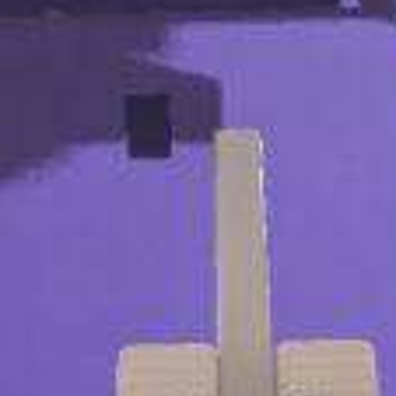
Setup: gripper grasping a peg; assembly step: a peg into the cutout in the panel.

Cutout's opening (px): [148, 126]
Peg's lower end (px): [237, 163]
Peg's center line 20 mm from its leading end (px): [241, 258]
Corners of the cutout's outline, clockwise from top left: [123, 94], [169, 93], [172, 158], [127, 159]
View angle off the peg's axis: 30.3 degrees
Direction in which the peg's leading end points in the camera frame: [0.00, -0.46, 0.89]
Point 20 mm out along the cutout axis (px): [144, 215]
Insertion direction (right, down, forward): [0.00, -0.46, 0.89]

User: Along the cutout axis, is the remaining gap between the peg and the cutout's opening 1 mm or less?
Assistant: No
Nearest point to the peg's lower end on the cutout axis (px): [146, 169]
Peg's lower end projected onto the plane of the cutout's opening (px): [235, 120]
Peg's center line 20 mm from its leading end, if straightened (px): [241, 258]

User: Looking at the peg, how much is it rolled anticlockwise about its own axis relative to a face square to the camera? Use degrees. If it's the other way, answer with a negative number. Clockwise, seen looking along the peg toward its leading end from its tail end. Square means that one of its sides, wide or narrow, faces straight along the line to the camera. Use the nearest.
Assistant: -0.7

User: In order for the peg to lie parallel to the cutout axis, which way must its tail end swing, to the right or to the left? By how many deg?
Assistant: 0.0 degrees

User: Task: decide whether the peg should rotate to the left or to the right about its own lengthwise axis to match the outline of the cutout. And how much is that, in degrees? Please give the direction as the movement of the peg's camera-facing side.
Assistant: 0.0 degrees

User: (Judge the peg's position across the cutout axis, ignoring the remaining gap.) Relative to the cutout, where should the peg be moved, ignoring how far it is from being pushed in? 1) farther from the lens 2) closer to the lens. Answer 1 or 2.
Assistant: 1

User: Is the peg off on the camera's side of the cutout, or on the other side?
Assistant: the camera's side
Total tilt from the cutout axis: 0.0 degrees
